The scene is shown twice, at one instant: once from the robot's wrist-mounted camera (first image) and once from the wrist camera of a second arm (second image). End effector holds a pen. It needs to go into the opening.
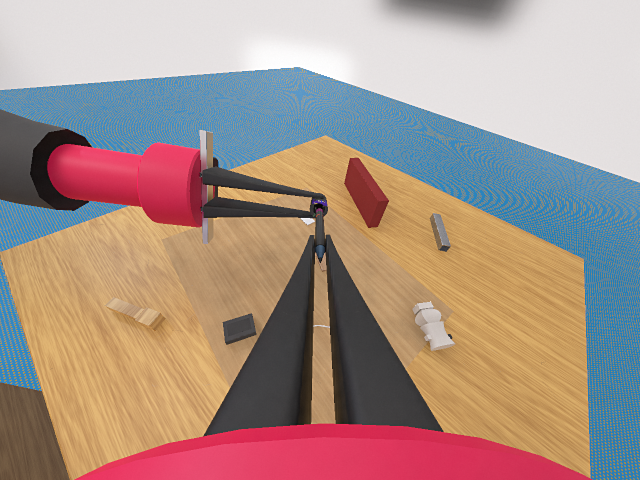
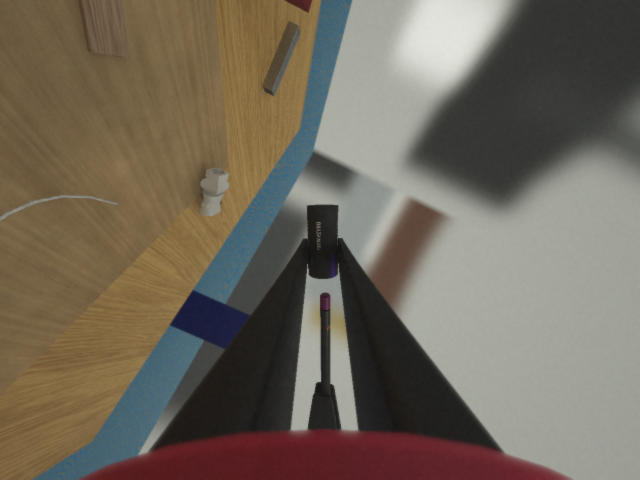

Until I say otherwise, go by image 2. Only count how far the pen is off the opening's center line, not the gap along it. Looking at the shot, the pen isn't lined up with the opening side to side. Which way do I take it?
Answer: Left
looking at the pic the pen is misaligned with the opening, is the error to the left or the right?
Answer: to the right
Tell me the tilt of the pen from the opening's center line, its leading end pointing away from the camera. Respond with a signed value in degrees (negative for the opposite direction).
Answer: 0
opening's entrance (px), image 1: (318, 209)
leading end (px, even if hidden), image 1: (319, 211)
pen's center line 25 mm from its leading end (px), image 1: (319, 218)
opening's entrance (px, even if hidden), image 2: (323, 273)
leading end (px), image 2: (325, 294)
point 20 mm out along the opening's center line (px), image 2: (323, 300)
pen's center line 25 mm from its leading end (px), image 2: (325, 326)
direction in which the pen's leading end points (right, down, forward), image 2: [-0.01, -0.97, -0.23]
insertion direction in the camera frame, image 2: [-0.01, -0.98, -0.22]
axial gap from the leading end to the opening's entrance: 15 mm
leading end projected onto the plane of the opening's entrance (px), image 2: (325, 273)
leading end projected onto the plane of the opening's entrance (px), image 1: (319, 208)
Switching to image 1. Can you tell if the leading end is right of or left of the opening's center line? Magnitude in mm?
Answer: 1 mm right
